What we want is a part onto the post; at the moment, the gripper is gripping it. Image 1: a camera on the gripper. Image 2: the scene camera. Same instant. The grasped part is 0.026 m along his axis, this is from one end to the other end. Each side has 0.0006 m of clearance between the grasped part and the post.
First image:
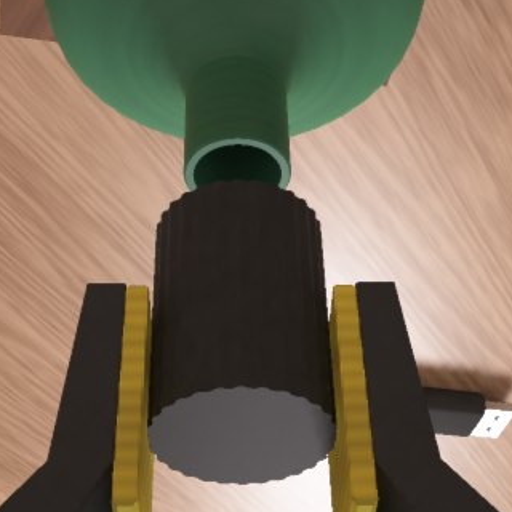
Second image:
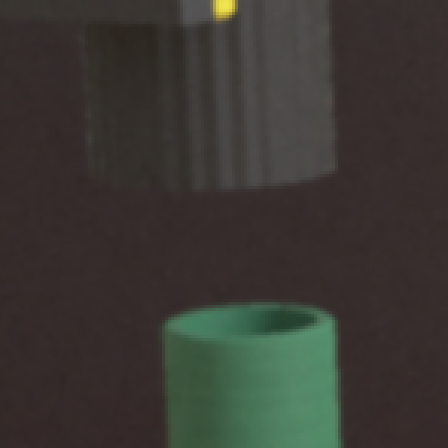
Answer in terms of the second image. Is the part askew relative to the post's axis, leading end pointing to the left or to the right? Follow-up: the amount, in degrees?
0°

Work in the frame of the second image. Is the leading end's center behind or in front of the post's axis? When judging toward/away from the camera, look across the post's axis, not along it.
Behind

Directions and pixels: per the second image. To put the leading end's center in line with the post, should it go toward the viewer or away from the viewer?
Toward

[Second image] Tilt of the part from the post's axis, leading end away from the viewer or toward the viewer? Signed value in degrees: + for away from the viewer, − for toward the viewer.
0
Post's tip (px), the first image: [237, 175]
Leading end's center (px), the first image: [238, 235]
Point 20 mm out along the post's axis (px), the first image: [239, 306]
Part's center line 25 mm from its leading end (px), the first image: [241, 427]
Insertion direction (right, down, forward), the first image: [0.00, -0.75, 0.67]
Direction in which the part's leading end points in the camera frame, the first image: [0.00, -0.75, 0.67]
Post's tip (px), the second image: [248, 321]
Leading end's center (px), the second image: [213, 170]
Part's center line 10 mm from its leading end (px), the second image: [206, 43]
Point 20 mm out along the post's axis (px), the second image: [236, 70]
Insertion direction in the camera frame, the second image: [0.00, 0.97, 0.23]
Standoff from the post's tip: 0.0120 m
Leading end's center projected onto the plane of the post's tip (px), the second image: [221, 318]
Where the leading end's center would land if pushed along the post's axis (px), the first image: [237, 160]
